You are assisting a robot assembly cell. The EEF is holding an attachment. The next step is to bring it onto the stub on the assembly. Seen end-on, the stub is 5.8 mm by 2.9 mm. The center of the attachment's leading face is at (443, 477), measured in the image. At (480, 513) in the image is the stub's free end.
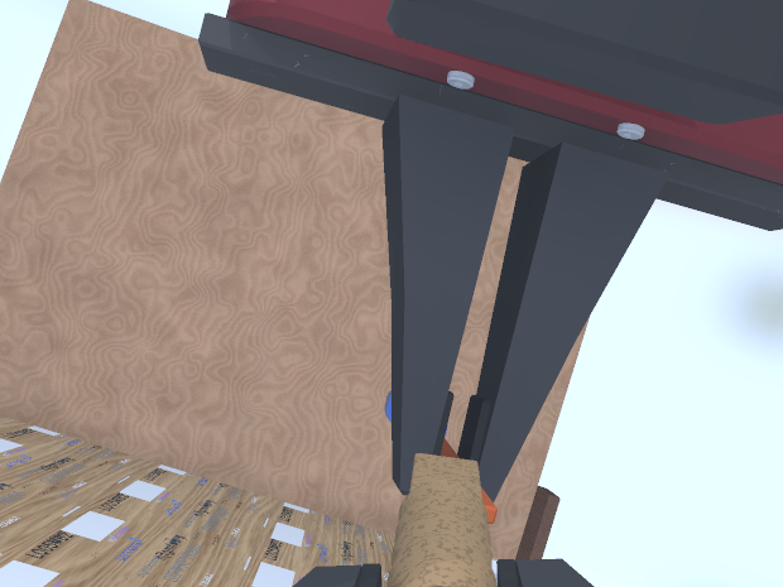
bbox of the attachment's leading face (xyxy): [409, 451, 478, 503]
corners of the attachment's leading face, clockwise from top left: (415, 451), (478, 460), (472, 503), (409, 494)
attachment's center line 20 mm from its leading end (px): (443, 528)
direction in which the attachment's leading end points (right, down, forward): [0.02, -0.11, 0.99]
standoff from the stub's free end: 4 mm
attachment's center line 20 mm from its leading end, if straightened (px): (472, 523)
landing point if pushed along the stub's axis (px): (439, 470)
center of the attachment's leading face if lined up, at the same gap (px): (485, 522)
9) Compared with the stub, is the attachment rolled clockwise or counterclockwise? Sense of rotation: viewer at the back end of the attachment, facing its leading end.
counterclockwise
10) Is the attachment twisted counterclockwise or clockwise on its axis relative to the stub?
counterclockwise
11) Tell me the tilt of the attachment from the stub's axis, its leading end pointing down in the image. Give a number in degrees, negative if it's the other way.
-2
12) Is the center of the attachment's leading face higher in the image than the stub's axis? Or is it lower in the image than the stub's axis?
higher
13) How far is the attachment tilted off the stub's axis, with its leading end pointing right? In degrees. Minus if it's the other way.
+11
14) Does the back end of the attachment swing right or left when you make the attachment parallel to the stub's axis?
right
